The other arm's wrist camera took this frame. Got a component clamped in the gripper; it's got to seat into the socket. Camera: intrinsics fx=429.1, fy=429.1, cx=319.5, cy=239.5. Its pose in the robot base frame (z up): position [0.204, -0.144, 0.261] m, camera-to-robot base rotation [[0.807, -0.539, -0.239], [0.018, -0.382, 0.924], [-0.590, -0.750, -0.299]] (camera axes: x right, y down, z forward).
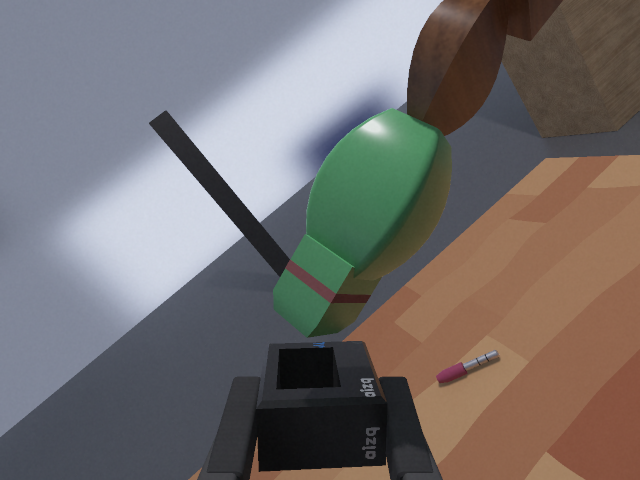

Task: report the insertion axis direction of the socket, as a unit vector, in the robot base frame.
[-0.57, -0.19, -0.80]

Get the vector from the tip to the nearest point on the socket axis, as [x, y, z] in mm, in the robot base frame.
[-1.8, 11.2, -1.3]

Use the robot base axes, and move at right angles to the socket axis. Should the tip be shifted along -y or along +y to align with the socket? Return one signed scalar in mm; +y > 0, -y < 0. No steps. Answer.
11.2

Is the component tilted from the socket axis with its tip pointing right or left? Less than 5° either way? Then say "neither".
left

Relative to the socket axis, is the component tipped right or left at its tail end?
right

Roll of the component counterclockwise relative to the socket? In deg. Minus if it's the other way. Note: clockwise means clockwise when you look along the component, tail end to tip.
-37

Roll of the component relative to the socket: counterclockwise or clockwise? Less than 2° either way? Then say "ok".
clockwise

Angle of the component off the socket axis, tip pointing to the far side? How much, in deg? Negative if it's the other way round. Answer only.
-1

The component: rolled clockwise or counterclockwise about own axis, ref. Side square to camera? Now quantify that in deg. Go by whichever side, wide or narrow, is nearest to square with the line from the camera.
clockwise, 24°

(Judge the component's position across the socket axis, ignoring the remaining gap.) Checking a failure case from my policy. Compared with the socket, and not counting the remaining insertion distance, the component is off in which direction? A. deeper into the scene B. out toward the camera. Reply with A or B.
B

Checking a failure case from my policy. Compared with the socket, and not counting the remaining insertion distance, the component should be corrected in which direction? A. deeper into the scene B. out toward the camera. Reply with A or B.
A
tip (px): (307, 321)
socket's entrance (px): (307, 366)
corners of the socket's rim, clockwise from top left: (279, 348), (333, 347), (341, 387), (276, 389)
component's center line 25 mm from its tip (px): (368, 217)
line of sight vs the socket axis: 62°
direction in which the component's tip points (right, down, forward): [-0.50, 0.86, 0.15]
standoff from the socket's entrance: 16.1 mm
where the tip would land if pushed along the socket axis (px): (308, 392)
